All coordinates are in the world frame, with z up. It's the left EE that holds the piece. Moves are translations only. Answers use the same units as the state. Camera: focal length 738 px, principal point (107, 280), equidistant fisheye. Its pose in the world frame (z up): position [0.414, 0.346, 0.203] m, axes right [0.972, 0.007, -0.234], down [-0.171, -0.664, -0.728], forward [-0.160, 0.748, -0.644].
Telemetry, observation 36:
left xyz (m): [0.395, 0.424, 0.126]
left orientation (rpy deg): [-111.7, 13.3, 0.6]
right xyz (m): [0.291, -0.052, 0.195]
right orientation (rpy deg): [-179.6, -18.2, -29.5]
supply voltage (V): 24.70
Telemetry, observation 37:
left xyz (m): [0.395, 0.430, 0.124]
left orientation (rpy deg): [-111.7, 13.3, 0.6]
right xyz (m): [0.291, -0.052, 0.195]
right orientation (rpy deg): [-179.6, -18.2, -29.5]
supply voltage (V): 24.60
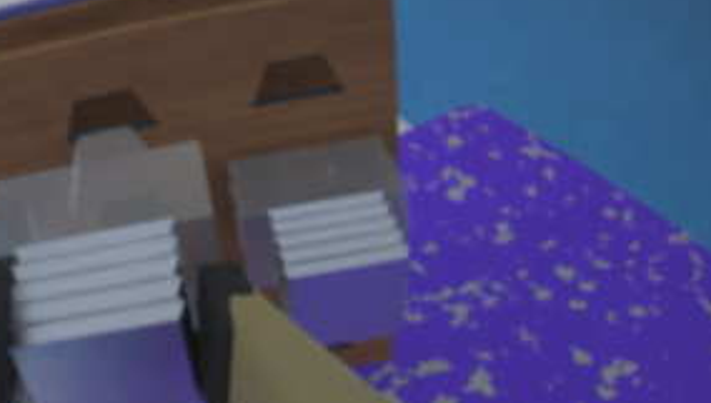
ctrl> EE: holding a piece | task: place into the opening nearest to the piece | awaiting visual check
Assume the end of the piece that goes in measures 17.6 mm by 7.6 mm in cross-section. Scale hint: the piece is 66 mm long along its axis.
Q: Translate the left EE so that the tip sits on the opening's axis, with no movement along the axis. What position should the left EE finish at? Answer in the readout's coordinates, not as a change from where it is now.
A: [0.395, 0.430, 0.124]
